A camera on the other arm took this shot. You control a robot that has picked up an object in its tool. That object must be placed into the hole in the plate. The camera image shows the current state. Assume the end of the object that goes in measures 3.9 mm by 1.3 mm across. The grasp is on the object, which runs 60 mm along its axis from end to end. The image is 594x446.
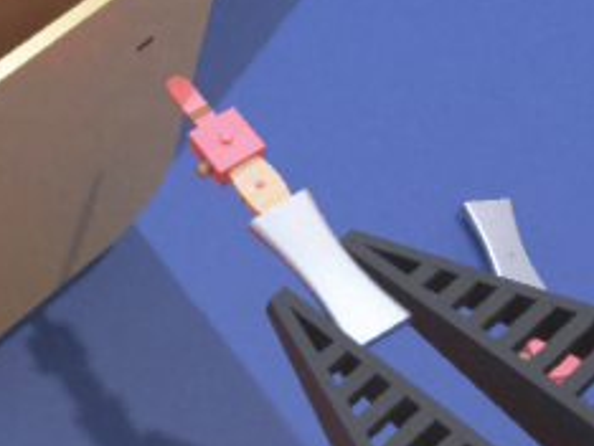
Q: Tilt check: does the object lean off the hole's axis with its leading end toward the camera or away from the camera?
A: Away
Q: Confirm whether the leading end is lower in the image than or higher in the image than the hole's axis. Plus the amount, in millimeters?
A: 2.2 mm lower
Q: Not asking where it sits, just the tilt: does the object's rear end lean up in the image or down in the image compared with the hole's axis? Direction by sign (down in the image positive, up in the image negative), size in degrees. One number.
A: +12
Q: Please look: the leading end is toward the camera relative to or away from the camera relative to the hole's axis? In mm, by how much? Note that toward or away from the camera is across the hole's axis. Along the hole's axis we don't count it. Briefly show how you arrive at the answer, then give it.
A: Leading end at (172, 79), hole at (145, 44)
Gap along the axis ≈ 8.8 mm
Pushed straight in, it lands at (135, 52)
Its miss has a component of 2.7 px toward the camera
Scale that way ≈ 2.02 px/mm
Offset = 2.7 / 2.02 = 1.3 mm
So: 1.3 mm toward
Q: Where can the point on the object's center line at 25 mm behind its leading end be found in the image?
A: (252, 178)
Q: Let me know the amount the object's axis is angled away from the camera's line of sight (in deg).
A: 62
